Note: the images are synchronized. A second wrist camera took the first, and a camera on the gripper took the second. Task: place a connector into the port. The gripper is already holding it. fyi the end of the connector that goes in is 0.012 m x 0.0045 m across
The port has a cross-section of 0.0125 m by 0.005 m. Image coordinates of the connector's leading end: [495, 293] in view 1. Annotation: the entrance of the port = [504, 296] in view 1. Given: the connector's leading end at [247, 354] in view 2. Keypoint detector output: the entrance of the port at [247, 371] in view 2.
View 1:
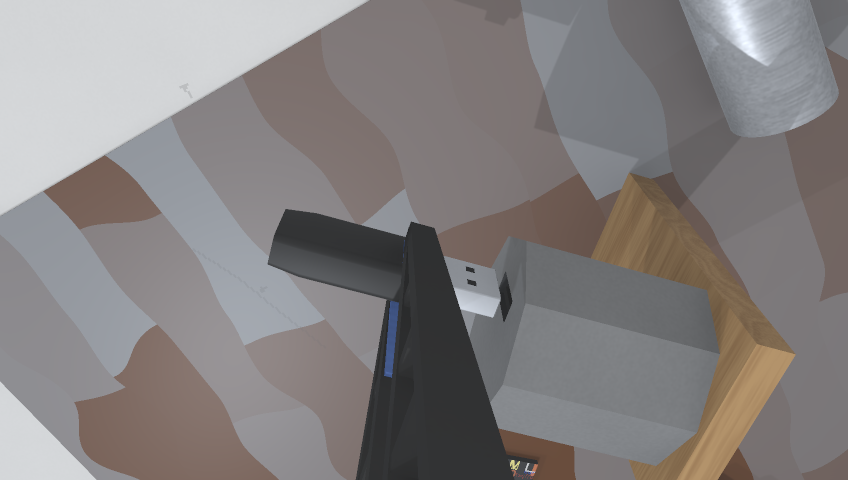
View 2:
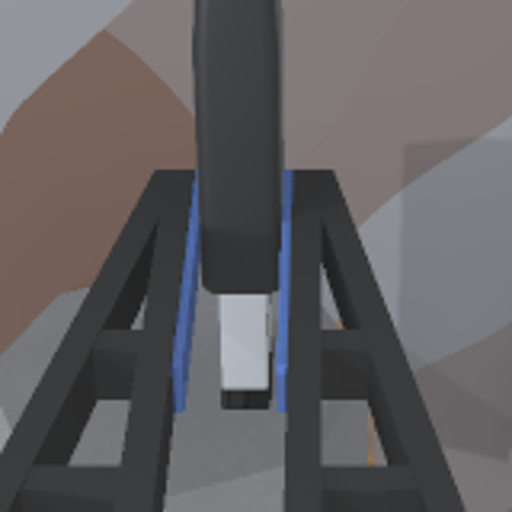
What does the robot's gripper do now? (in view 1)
It's lined up and straight, so push it straight in.
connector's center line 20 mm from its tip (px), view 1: [396, 267]
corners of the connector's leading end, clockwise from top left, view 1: [496, 269], [501, 299], [494, 318], [488, 287]
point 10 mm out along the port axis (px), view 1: [456, 283]
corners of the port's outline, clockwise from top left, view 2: [225, 335], [273, 335], [270, 409], [219, 409]
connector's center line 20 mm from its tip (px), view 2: [242, 184]
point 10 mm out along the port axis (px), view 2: [245, 289]
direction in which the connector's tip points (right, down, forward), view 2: [0.00, 0.86, 0.51]
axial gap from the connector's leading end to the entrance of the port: 2.0 mm
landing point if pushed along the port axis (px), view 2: [247, 370]
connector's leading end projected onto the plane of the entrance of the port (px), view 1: [504, 295]
